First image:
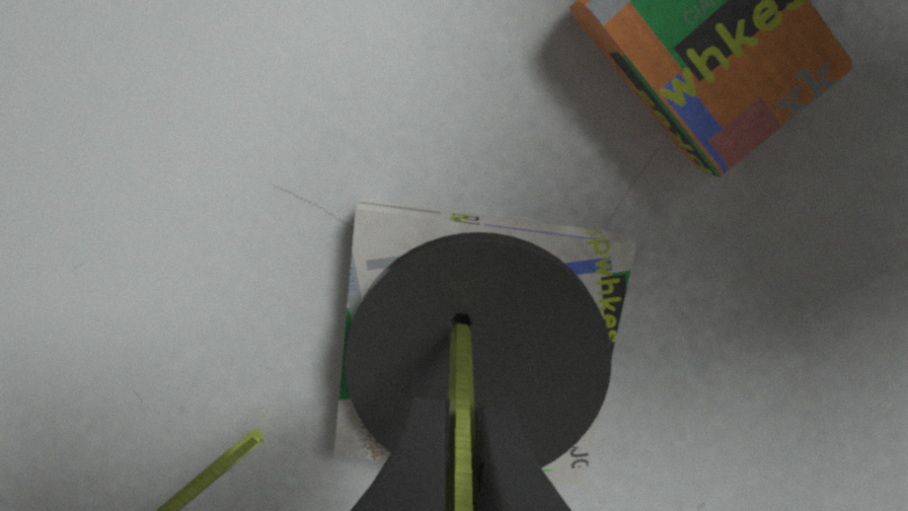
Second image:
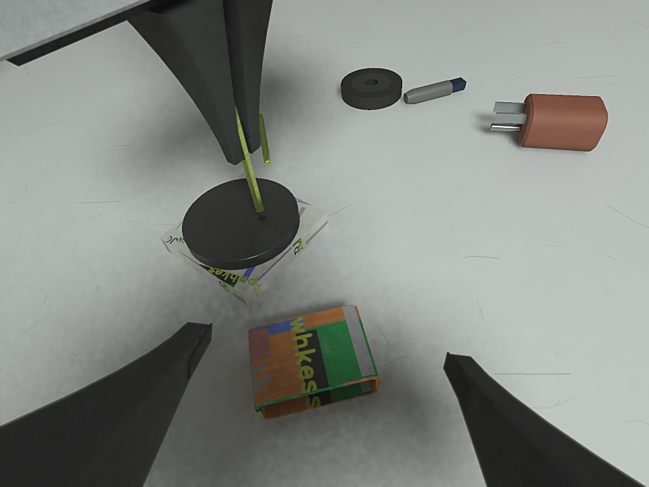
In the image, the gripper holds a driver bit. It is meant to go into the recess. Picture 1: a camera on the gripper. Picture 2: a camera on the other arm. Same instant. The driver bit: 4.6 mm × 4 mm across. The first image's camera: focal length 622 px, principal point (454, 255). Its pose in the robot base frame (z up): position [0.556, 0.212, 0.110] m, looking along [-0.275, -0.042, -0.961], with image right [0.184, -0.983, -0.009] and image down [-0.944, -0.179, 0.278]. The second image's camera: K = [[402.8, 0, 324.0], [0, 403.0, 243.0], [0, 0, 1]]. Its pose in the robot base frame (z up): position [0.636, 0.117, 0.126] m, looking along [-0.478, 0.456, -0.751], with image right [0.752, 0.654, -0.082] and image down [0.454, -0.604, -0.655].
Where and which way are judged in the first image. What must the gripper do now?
It's lined up and straight, so guide it straight in.
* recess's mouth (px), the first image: (460, 323)
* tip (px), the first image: (460, 332)
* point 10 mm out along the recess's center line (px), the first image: (460, 340)
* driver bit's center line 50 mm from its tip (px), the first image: (461, 468)
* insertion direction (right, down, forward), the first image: [0.01, -0.28, 0.96]
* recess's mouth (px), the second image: (261, 217)
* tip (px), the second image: (259, 210)
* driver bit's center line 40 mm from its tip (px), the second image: (241, 146)
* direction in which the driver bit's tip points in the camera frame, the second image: [0.08, 0.66, 0.75]
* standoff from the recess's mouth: 5 mm
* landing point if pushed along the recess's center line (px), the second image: (261, 217)
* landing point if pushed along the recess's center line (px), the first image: (460, 323)
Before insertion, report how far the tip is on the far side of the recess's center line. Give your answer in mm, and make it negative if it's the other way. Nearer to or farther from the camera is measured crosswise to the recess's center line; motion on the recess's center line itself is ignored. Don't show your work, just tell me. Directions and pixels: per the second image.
0
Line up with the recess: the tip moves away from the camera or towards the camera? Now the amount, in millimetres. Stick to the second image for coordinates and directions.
0 mm
